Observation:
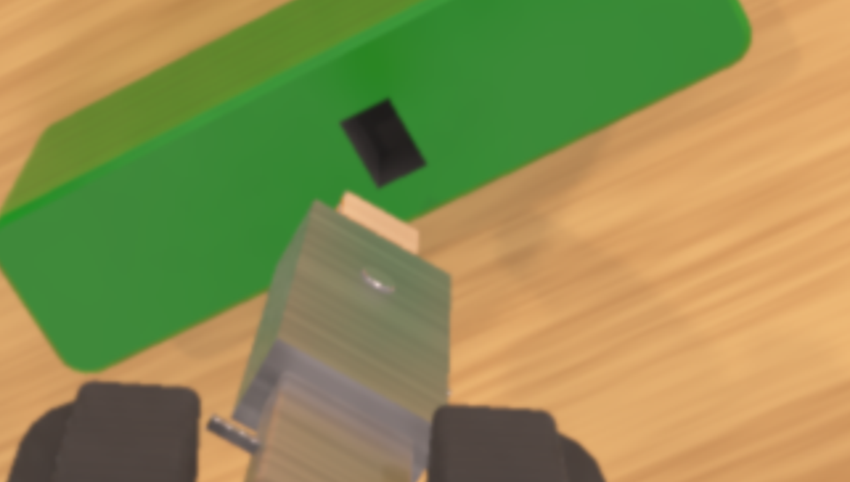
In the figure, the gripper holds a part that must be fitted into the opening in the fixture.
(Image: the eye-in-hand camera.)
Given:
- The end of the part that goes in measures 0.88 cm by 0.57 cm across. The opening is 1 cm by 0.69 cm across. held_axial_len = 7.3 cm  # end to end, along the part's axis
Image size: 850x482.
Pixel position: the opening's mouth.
[383, 143]
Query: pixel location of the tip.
[370, 232]
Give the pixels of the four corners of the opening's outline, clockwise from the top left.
[338, 122], [388, 96], [428, 165], [377, 189]
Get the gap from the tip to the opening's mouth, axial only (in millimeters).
21.6
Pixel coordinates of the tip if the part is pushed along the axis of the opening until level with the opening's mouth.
[372, 149]
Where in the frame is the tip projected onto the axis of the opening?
[382, 226]
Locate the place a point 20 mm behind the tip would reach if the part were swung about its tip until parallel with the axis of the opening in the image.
[367, 329]
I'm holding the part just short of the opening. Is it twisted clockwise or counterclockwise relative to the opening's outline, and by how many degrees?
Counterclockwise, 33 degrees.
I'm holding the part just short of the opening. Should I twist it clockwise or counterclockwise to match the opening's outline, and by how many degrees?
Clockwise, 33 degrees.
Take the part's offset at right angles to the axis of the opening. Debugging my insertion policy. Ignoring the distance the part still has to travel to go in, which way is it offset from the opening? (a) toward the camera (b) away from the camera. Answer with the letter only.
b
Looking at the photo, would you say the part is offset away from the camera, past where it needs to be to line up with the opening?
Yes
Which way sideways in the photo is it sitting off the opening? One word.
left
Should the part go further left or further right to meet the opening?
right
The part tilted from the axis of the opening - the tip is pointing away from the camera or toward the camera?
Away
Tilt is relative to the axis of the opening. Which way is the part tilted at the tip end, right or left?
Right
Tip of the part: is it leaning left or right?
Right.
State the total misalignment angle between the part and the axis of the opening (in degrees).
6
